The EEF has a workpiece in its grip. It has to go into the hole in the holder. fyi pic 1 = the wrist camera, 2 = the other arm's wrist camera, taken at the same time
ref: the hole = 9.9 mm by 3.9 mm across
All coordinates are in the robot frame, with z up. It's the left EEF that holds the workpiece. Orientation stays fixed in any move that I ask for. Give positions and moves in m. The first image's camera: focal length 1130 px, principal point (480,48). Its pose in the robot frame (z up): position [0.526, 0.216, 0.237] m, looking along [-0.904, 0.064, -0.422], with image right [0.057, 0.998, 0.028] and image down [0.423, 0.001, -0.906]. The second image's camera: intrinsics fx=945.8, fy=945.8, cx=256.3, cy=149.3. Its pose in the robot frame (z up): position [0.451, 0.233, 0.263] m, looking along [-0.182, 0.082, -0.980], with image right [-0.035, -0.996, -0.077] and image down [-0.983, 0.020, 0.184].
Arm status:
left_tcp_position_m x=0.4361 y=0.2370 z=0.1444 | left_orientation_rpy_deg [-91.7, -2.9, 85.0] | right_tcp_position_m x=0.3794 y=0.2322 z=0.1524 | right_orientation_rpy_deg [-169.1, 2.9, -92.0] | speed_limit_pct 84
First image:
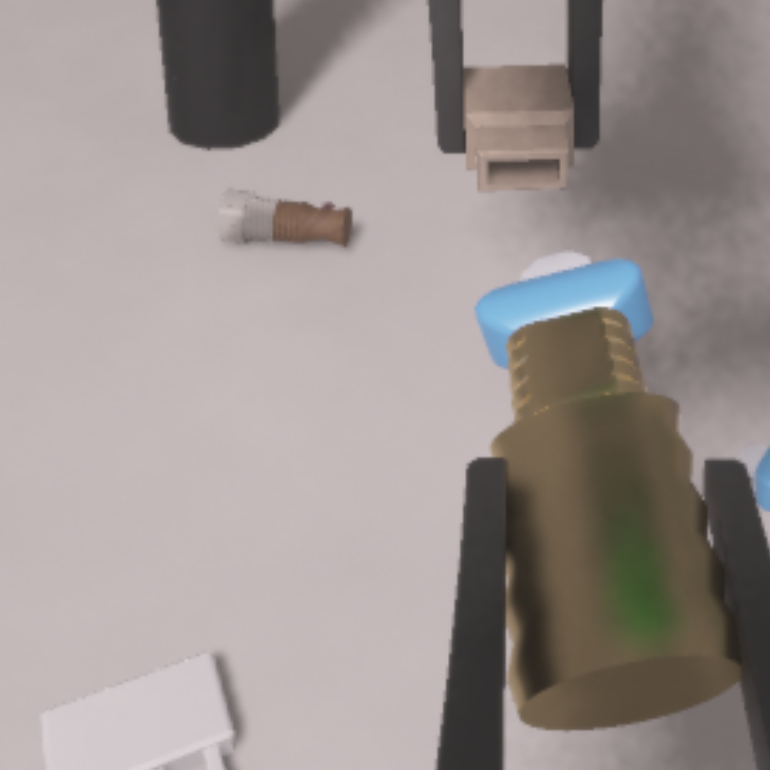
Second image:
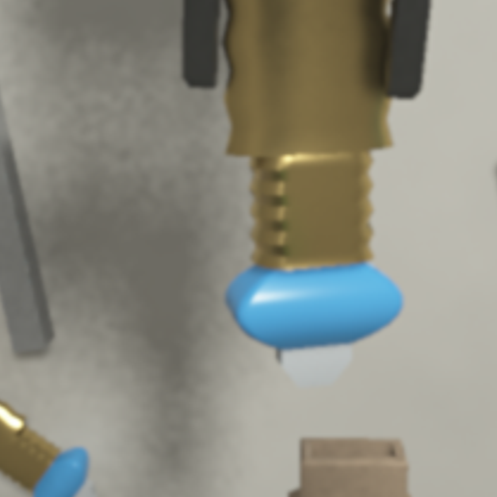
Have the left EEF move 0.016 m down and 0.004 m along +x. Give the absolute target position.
x=0.4401 y=0.2370 z=0.1284

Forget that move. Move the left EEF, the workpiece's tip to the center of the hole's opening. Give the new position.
x=0.4335 y=0.2322 z=0.1570
